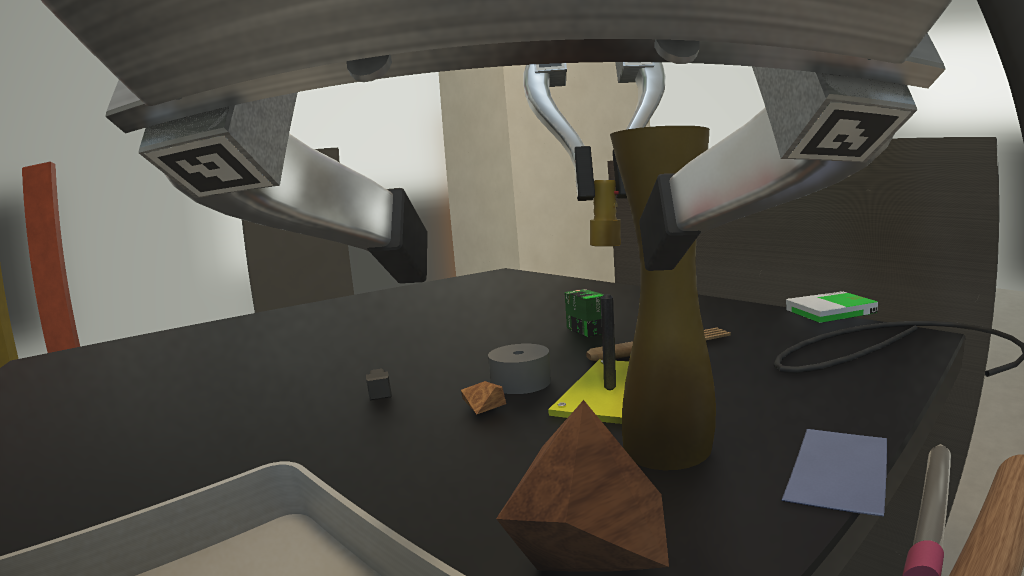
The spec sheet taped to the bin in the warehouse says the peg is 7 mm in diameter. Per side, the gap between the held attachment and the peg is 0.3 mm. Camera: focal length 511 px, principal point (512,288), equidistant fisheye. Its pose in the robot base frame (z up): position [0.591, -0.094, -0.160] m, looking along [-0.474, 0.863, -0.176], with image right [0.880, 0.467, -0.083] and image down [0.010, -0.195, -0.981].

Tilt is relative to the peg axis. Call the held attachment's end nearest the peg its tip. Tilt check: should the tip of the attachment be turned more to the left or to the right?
right
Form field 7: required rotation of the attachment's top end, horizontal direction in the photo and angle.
Left, 3°
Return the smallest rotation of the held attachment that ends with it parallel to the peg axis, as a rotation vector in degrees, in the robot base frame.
[1, -3, 0]
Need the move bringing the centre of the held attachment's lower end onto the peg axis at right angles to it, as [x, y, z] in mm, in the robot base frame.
[-0.2, -2.2, 0.0]
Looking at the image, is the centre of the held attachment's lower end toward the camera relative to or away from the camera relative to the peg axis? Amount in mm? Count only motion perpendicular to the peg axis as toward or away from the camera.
Can't tell exactly from this view: somewhere between 3.0 mm toward and 8.0 mm away. I'd look again from closer, or from another side.
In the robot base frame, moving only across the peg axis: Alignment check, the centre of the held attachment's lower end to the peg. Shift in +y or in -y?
-y
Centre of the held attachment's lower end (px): (605,245)
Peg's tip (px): (606,294)
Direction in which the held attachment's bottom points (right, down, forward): [0.03, 0.98, 0.18]
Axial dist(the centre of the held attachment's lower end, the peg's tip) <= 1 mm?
No
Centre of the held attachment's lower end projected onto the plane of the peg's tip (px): (608,294)
